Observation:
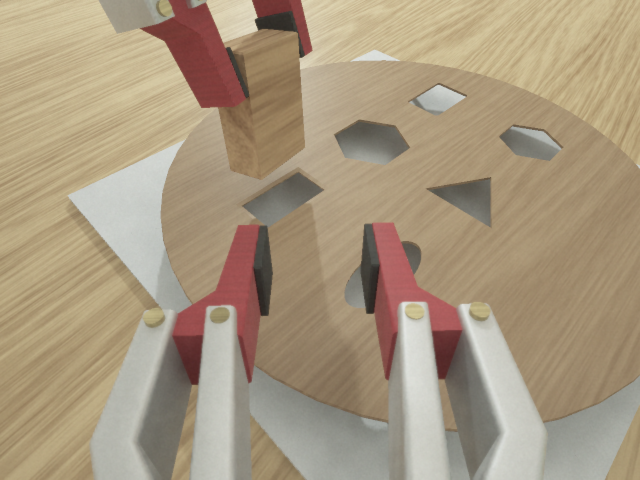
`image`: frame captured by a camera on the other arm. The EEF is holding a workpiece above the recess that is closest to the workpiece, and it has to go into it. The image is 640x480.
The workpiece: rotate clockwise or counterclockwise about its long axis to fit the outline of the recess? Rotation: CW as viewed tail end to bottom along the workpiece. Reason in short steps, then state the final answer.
Across its bottom, its midline runs from (255, 155) to (283, 163)
Matched to the recess, that would run from (258, 154) to (280, 165)
So it's rolled about 14° counterclockwise
Answer: clockwise

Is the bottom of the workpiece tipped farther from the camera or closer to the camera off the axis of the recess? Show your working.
Bottom at (269, 159)
50 mm back along its center line: (255, 52)
If it were straight, that would be at (260, 60)
The difference has a component of 10.6 px farther from the camera
At about 1.13 px/mm, that's 10.6 / 1.13 = 9.4 mm
Its tail end leans asin(9.4 / 50) = 11° that way, so its bottom points closer to the camera
Answer: closer

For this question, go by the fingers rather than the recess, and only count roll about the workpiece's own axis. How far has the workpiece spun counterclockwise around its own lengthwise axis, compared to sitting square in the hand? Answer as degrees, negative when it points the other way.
1

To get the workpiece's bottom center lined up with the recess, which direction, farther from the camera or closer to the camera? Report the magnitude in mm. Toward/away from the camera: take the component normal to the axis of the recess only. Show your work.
Bottom at (269, 159), recess at (283, 196)
Gap along the axis ≈ 14.5 mm
Pushed straight in, it lands at (271, 181)
Its miss has a component of 15.5 px farther from the camera
Scale that way ≈ 1.31 px/mm
Offset = 15.5 / 1.31 = 11.8 mm
Answer: 11.8 mm closer

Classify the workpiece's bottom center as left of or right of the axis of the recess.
left

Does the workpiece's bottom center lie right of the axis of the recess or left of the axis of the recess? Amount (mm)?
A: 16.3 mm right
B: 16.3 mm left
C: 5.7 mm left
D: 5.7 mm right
C

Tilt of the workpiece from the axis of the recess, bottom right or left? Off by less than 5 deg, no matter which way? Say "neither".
neither

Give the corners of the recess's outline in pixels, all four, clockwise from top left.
(241, 204), (298, 170), (324, 188), (267, 226)

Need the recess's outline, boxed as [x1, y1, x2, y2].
[241, 170, 324, 226]

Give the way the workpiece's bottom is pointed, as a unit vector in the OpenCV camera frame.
[0.04, 0.78, 0.63]

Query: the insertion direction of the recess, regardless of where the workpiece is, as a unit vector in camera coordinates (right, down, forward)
[-0.02, 0.65, 0.76]

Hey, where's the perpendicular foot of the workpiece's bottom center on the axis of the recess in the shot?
(282, 174)
